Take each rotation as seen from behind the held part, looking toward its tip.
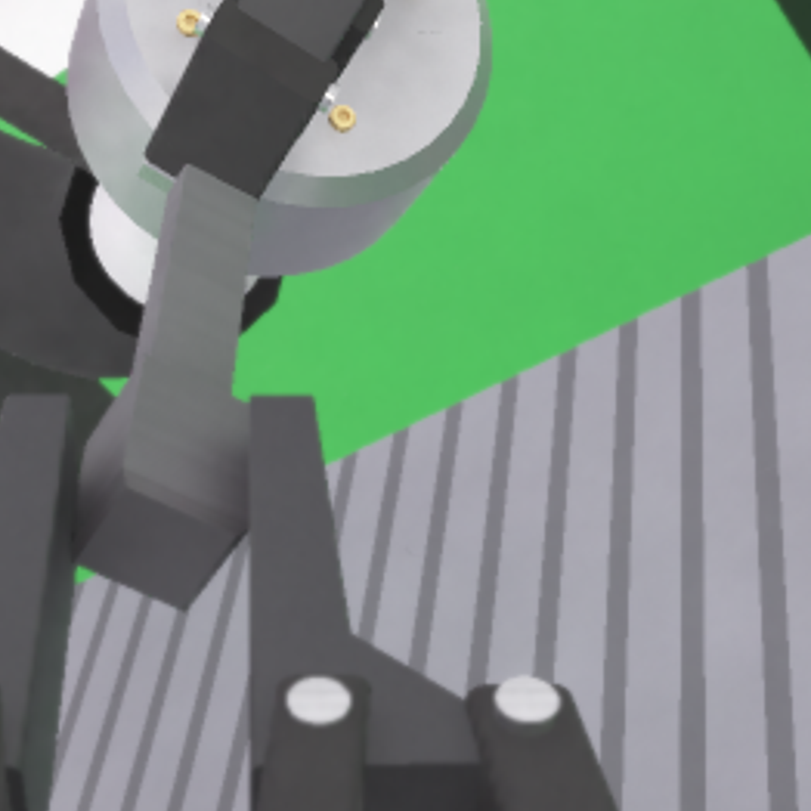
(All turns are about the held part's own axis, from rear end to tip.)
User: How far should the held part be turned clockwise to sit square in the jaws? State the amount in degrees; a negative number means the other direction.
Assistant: -29
